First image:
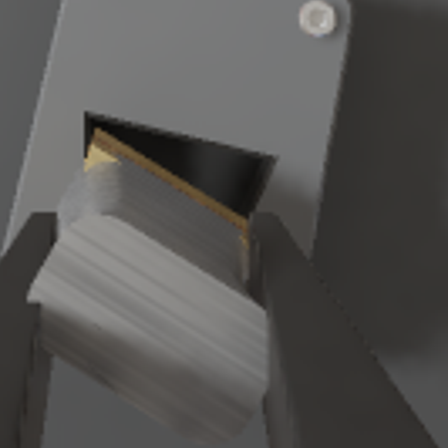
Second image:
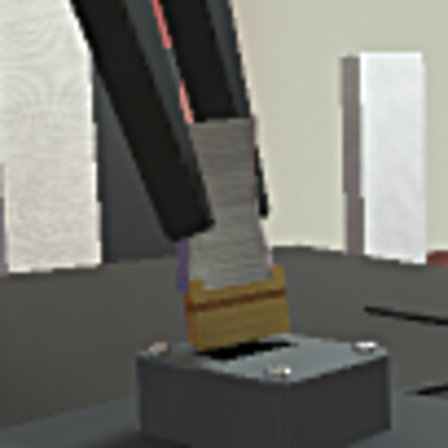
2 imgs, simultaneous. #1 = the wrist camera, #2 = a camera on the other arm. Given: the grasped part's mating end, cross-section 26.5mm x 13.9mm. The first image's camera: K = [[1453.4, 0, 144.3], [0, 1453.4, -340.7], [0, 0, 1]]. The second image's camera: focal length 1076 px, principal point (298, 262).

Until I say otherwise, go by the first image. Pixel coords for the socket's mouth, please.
(168, 190)
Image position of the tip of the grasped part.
(151, 219)
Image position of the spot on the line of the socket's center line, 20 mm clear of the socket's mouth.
(169, 201)
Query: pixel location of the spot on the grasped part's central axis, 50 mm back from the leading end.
(153, 311)
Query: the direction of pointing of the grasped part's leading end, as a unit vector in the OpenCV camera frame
[0.00, 0.18, 0.98]
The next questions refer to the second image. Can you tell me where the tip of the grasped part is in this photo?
(234, 340)
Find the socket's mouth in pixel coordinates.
(241, 348)
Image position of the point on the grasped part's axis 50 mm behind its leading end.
(209, 148)
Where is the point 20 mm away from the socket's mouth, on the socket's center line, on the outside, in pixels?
(238, 271)
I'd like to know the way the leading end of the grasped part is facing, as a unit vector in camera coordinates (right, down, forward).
[0.12, 0.99, 0.09]
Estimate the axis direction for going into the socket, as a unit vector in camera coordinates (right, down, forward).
[0.03, 0.99, 0.13]
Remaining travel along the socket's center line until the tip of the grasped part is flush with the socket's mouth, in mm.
1.5 mm
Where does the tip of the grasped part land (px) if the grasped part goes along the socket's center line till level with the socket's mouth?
(234, 345)
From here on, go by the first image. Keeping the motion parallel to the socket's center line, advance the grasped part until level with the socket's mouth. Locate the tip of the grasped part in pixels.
(151, 218)
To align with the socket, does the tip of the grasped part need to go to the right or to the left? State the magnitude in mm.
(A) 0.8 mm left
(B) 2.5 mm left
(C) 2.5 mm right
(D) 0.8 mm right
C
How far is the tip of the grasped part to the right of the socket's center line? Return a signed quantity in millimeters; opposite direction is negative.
-2.5
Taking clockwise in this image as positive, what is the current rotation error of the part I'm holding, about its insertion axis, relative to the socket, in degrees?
+18°
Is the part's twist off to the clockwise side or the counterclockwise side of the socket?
clockwise
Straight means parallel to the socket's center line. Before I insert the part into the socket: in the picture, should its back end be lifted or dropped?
Lifted
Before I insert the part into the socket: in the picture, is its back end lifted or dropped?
Dropped
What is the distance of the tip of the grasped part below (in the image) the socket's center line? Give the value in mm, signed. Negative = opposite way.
+3.7
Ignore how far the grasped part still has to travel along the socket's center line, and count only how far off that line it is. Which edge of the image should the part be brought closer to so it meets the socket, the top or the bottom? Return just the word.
top
